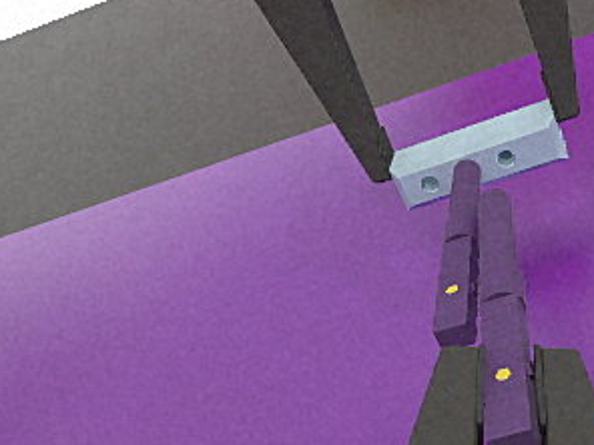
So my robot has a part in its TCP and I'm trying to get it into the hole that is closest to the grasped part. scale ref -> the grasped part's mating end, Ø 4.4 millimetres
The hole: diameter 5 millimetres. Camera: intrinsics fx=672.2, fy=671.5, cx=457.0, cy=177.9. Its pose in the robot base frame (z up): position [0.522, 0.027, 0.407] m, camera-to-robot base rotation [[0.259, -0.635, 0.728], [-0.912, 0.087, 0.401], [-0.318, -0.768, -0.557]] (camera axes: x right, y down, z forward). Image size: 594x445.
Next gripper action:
Swing the part's tail end 2 degrees left, pivoting on its tip. Shift the part 0.35 cm right and 0.31 cm away from the camera. Then push it straight in.

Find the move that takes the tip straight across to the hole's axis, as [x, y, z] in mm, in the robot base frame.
[0.1, -2.6, -3.9]

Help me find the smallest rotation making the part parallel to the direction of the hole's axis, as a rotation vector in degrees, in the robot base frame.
[-1, 1, -2]

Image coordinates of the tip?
(493, 193)

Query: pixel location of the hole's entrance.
(505, 158)

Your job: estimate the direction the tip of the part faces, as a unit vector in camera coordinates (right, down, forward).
[0.01, -0.45, 0.90]

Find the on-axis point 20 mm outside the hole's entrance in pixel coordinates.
(507, 190)

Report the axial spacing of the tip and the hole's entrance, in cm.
2.74 cm

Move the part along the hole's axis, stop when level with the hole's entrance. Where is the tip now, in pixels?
(493, 149)
